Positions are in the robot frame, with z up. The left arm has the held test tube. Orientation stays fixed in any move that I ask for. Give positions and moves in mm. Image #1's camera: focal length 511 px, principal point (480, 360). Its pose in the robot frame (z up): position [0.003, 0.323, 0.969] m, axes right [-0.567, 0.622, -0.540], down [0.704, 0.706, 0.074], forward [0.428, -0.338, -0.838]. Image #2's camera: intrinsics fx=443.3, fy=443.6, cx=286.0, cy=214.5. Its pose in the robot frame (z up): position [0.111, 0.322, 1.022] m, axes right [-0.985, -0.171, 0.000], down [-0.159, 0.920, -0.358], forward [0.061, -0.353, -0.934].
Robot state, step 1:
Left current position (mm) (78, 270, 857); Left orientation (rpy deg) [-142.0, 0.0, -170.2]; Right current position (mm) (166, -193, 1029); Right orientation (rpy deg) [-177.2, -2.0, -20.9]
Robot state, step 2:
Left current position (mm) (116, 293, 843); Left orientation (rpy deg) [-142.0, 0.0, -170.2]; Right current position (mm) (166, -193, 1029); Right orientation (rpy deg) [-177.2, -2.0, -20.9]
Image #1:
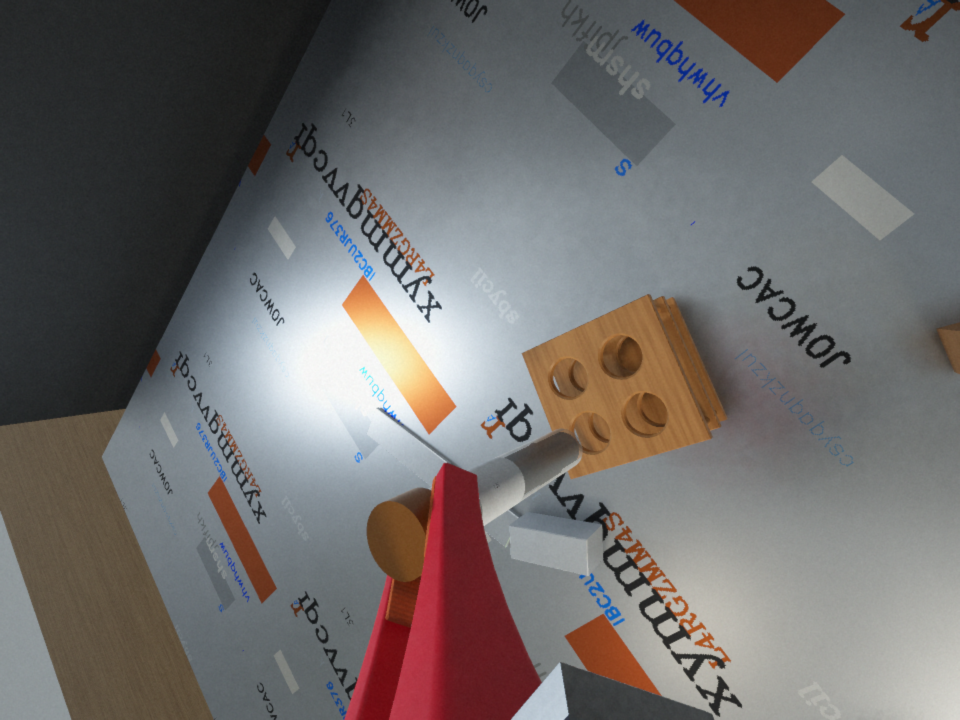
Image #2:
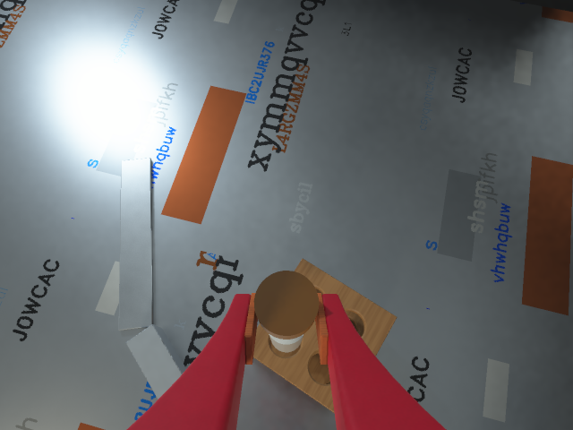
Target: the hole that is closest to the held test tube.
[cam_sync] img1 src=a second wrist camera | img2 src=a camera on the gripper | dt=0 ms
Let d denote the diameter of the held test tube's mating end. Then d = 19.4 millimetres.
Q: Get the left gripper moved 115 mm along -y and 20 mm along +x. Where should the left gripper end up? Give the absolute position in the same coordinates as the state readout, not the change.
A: (136, 178, 843)

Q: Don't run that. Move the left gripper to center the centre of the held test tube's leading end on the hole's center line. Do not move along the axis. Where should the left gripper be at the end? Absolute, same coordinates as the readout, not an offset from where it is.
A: (117, 292, 843)
